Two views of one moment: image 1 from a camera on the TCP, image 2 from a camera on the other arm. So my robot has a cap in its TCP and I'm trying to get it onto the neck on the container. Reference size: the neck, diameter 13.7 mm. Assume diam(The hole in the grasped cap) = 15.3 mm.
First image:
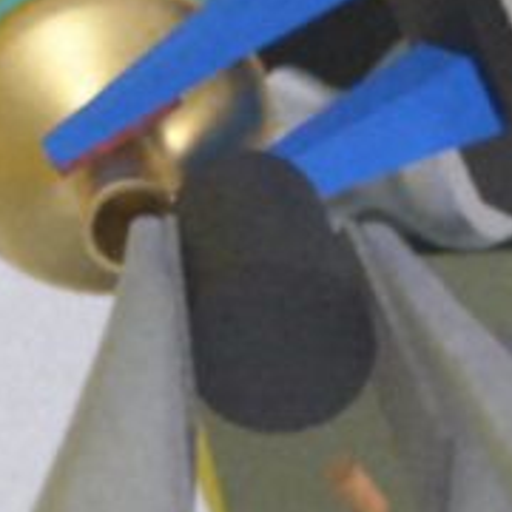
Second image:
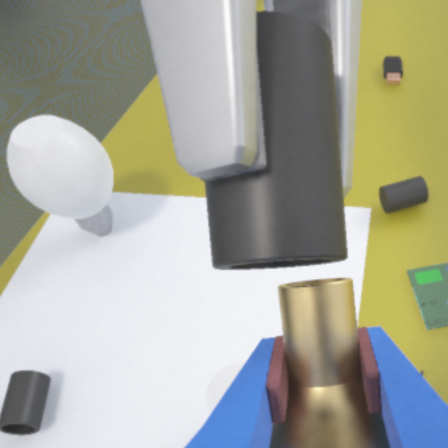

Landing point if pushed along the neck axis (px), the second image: (284, 291)
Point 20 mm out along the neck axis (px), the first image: (150, 301)
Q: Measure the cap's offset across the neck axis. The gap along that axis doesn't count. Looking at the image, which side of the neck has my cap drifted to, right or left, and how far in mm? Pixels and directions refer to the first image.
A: Right, 14.5 mm
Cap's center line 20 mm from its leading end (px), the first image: (265, 297)
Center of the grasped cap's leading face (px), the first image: (246, 219)
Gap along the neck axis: 4.0 mm
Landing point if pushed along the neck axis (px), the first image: (240, 207)
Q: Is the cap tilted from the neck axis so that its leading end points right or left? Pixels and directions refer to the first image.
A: Right
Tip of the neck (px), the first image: (132, 228)
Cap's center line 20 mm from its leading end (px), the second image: (270, 127)
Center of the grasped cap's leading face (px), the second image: (281, 264)
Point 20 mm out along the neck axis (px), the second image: (303, 167)
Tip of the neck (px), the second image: (315, 281)
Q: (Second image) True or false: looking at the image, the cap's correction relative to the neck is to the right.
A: True
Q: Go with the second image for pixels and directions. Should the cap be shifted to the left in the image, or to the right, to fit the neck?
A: It should be shifted to the right.
